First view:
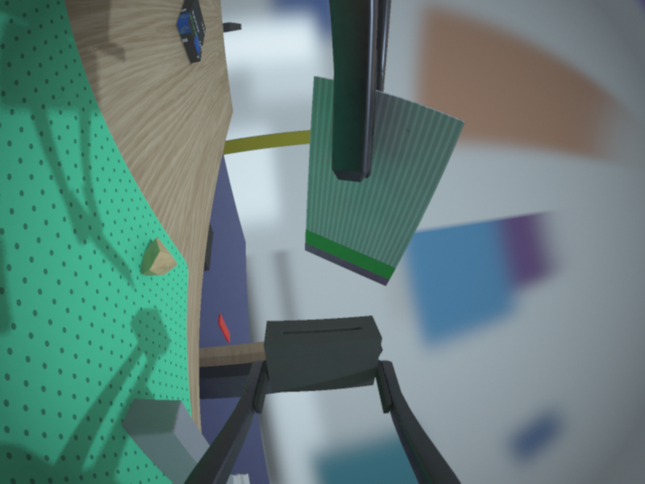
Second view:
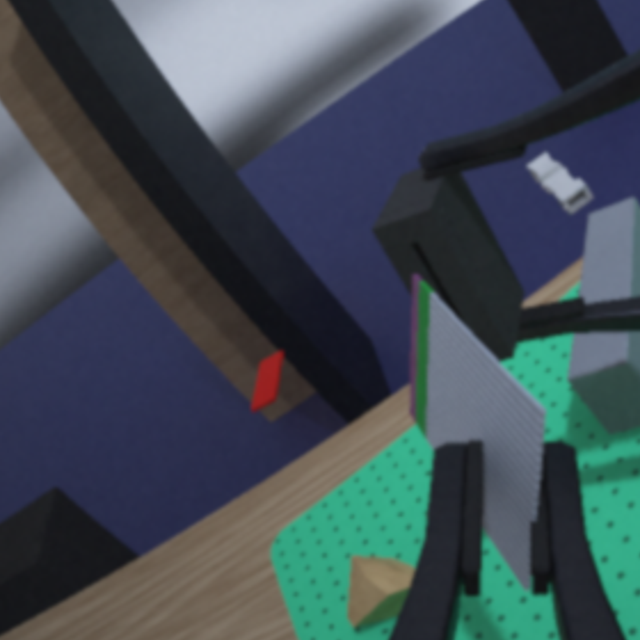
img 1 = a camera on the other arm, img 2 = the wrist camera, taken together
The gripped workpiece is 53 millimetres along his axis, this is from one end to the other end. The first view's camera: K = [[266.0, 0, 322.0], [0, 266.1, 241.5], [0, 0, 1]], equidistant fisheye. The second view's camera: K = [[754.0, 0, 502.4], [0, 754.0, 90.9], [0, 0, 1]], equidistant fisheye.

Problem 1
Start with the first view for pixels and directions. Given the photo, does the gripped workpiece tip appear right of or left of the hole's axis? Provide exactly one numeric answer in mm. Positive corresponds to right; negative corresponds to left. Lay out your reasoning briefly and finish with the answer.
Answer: Leading end at [345, 267], hole at [322, 330]
Gap along the axis ≈ 25.9 mm
Pushed straight in, it lands at [341, 333]
Its miss has a component of 19.7 px right
Scale that way ≈ 2.83 px/mm
Offset = 19.7 / 2.83 = 7.0 mm
Answer: +7.0
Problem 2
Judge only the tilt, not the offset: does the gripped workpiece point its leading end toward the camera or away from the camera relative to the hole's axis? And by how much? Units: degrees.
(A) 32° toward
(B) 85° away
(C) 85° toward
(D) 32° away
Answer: D
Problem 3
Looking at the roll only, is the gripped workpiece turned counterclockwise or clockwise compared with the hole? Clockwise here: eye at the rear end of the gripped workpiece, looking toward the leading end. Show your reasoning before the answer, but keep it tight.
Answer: Across its leading end, its midline runs from [306, 249] to [385, 284]
Matched to the hole, that would run from [301, 268] to [386, 265]
So it's rolled about 30° clockwise
Answer: clockwise
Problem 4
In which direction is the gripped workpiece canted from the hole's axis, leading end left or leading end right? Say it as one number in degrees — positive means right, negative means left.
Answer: -5
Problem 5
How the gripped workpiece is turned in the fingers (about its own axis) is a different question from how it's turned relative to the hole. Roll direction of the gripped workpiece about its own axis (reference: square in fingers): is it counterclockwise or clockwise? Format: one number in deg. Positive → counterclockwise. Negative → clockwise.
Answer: -4
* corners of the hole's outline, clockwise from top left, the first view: [282, 330], [360, 326], [361, 328], [282, 333]
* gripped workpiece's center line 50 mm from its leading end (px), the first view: [383, 109]
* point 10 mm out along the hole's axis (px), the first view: [322, 307]
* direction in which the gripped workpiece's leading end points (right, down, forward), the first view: [-0.07, 0.61, 0.79]
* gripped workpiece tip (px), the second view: [413, 346]
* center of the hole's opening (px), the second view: [444, 297]
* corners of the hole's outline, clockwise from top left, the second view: [410, 245], [417, 242], [476, 344], [470, 346]
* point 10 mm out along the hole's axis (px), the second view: [435, 325]
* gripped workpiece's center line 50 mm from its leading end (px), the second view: [525, 495]
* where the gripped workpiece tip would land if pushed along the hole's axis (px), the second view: [440, 269]
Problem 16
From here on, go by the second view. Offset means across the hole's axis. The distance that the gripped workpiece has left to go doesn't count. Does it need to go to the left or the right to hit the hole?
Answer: right
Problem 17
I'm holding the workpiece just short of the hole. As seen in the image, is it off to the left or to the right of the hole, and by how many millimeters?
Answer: To the left, 2.8 mm
